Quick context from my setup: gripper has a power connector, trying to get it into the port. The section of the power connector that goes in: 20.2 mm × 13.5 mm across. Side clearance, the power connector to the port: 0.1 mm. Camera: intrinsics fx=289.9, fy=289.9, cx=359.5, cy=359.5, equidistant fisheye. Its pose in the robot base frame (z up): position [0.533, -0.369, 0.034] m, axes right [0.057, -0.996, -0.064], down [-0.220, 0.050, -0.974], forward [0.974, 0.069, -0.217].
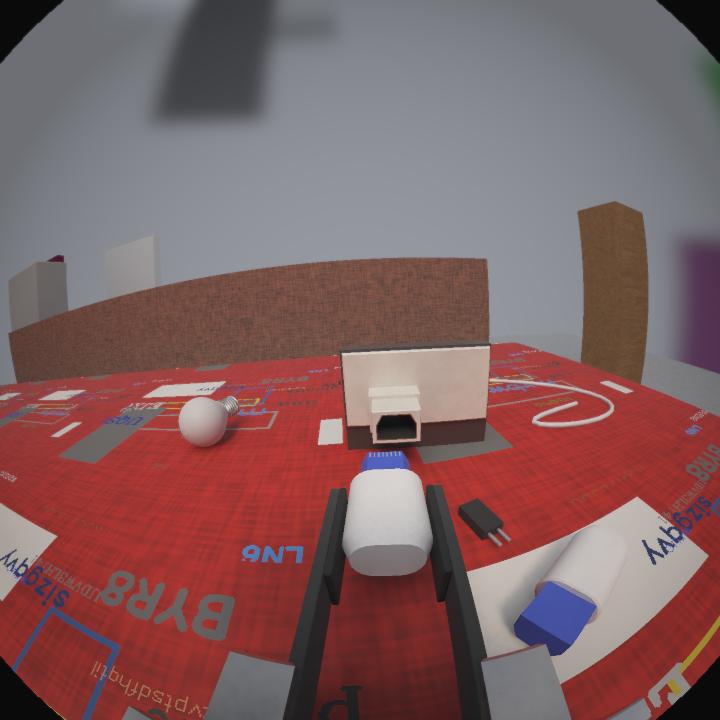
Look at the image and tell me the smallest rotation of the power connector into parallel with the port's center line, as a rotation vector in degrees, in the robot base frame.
[0, 0, 0]
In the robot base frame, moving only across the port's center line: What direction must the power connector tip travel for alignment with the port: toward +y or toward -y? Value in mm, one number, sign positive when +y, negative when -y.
-6.5
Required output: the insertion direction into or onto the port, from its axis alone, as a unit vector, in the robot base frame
[1.00, 0.00, 0.00]
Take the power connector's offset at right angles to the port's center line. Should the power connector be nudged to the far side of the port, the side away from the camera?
No
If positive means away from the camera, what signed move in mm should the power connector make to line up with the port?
-2.6 mm
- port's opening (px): (396, 427)
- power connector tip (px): (385, 464)
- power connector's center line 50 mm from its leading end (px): (388, 555)
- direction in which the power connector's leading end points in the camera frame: [0.06, -0.22, 0.97]
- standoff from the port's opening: 30.8 mm
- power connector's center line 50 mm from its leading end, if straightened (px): (387, 555)
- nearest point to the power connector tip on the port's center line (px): (400, 458)
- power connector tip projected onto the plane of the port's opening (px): (384, 432)
